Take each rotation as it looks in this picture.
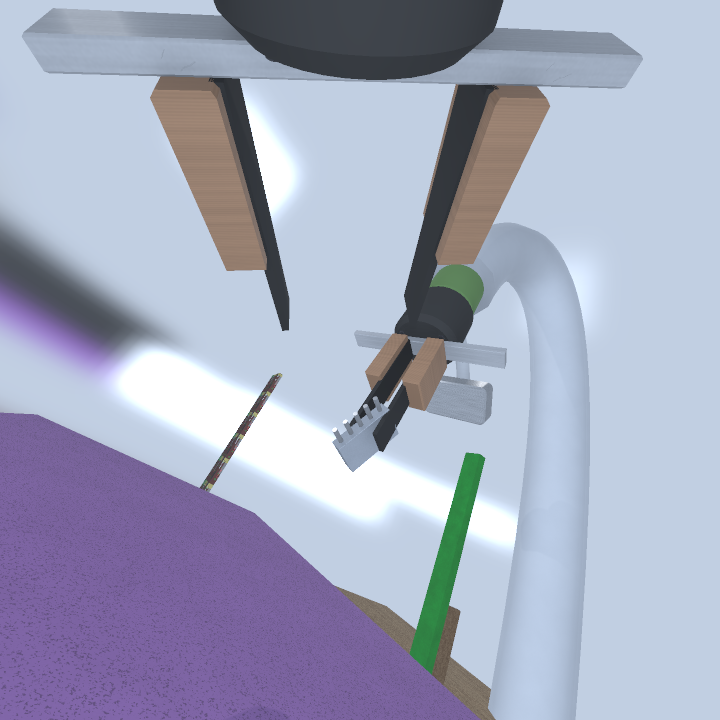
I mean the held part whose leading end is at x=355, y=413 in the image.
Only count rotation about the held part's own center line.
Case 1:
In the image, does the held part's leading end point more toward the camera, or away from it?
toward

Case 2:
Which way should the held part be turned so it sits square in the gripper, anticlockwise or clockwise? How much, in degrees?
anticlockwise, 23°
